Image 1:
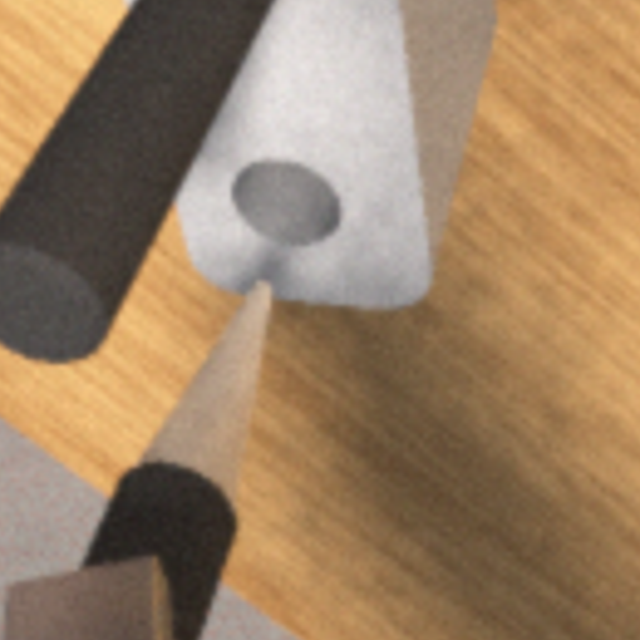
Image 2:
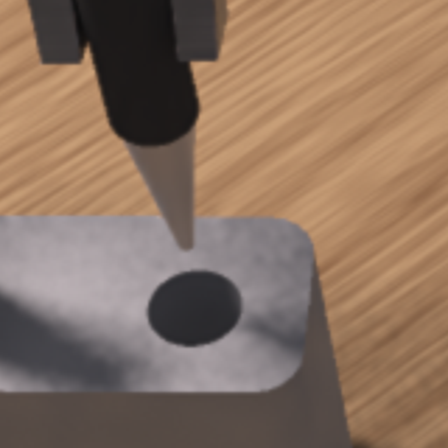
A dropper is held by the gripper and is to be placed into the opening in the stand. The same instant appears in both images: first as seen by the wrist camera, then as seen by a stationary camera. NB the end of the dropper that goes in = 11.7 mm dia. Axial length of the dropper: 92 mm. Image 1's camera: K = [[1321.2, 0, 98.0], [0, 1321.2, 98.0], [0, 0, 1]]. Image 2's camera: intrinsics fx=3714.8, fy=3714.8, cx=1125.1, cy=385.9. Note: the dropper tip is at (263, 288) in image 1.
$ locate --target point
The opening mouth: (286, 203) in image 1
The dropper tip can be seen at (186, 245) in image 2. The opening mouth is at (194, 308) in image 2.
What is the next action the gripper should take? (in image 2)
It's lined up and straight, so guide it straight in.
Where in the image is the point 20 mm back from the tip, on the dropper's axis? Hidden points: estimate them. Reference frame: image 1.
(214, 412)
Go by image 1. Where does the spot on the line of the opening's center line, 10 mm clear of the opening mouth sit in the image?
(265, 254)
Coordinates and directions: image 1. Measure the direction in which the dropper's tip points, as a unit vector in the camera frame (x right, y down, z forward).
[0.36, -0.58, 0.73]
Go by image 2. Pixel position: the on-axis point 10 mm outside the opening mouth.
(185, 270)
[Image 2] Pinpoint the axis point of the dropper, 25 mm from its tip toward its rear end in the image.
(161, 144)
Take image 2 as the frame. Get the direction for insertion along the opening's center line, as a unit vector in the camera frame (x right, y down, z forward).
[-0.07, 0.56, 0.83]
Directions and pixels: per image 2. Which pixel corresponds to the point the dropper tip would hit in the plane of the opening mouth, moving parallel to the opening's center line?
(200, 302)
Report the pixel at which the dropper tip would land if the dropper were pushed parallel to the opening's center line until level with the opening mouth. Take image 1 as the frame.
(294, 208)
